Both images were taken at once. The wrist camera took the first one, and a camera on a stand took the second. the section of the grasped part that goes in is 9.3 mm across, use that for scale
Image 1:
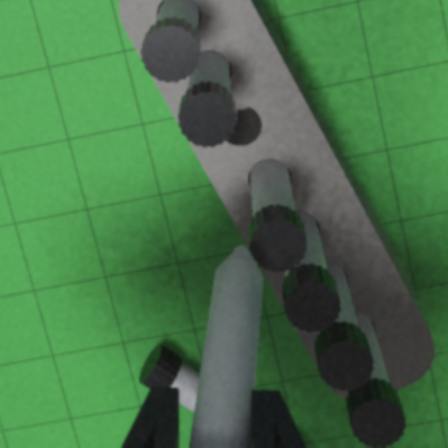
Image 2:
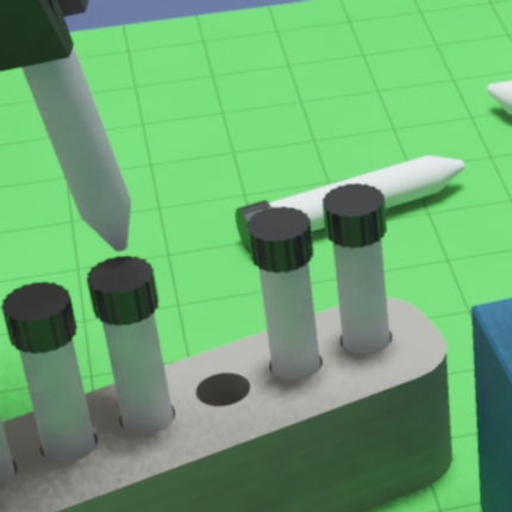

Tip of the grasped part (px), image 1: (242, 249)
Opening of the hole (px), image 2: (223, 389)
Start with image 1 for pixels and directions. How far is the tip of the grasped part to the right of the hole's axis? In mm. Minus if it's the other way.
-0.8
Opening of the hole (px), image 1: (240, 125)
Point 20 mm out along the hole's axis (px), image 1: (241, 159)
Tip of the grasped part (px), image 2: (121, 248)
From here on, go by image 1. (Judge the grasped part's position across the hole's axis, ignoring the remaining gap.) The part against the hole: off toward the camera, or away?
away
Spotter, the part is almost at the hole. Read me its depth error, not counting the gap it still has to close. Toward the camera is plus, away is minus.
-14.0 mm
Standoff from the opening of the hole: 32.8 mm
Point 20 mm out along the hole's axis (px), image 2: (209, 304)
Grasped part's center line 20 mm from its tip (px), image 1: (233, 323)
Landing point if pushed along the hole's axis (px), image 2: (148, 392)
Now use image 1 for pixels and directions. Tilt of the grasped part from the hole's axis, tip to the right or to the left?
Right
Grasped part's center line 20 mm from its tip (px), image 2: (83, 149)
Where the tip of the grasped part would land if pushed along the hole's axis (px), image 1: (239, 181)
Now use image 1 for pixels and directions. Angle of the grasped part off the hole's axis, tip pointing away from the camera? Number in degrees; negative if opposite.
-10.5
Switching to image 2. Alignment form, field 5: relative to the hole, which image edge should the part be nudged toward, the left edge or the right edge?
Right edge
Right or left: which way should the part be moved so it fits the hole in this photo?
right
